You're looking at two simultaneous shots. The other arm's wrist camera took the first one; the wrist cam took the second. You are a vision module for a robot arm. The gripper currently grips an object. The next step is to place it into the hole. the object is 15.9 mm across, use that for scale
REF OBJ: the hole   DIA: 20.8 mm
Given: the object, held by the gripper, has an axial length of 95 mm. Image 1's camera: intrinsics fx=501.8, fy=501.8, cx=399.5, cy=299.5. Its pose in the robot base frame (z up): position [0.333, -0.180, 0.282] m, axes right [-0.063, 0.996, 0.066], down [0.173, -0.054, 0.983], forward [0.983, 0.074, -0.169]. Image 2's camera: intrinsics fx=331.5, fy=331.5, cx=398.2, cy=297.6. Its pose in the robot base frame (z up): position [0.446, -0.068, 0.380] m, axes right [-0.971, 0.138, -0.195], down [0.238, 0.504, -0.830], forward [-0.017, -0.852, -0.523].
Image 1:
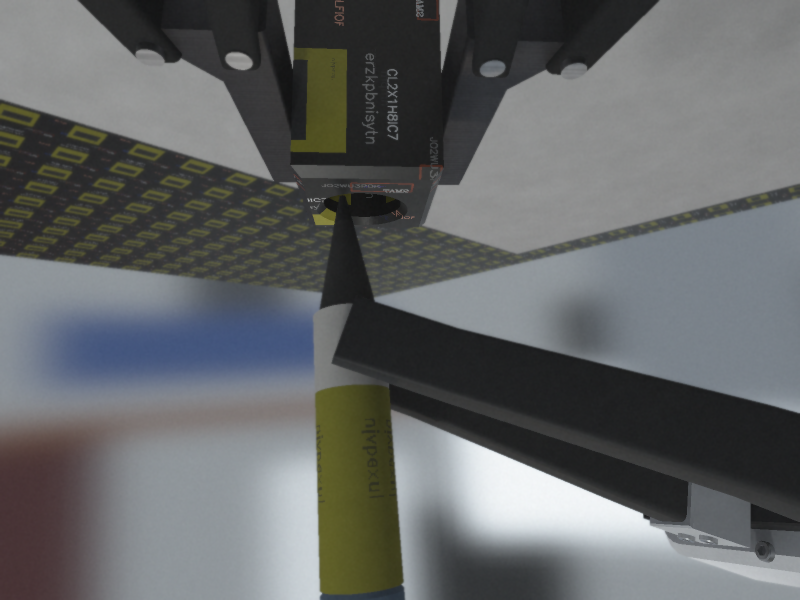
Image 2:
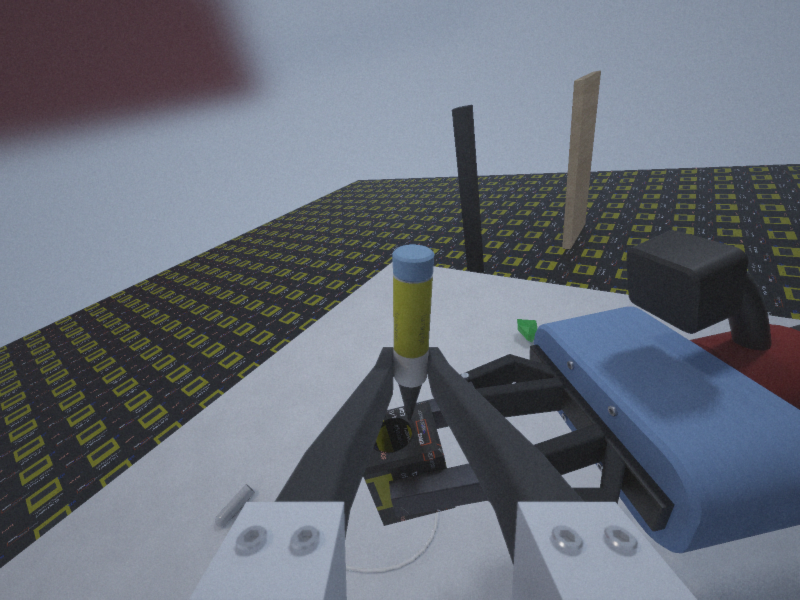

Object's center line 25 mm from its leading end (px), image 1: (347, 289)
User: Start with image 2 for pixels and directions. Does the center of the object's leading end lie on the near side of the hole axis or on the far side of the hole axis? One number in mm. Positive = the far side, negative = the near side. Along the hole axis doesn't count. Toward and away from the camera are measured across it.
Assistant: 4
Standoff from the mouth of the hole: 0 mm
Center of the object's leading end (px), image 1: (342, 197)
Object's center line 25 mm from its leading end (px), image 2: (410, 384)
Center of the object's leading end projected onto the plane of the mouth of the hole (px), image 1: (342, 195)
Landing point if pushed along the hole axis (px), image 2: (409, 419)
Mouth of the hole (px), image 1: (362, 210)
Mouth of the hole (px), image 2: (391, 431)
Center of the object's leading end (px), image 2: (409, 419)
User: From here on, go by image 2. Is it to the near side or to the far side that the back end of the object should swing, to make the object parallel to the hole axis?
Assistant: Far side
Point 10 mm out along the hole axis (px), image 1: (362, 246)
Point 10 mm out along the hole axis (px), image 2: (387, 418)
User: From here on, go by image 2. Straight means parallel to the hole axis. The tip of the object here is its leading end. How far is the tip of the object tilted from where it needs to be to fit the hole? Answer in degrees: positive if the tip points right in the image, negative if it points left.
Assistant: -11°
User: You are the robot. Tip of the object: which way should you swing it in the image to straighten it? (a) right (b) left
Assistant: a
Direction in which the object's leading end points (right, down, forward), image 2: [0.00, 0.86, 0.52]
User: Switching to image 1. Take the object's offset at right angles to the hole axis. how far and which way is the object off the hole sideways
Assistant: 5 mm left
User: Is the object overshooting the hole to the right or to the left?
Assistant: left
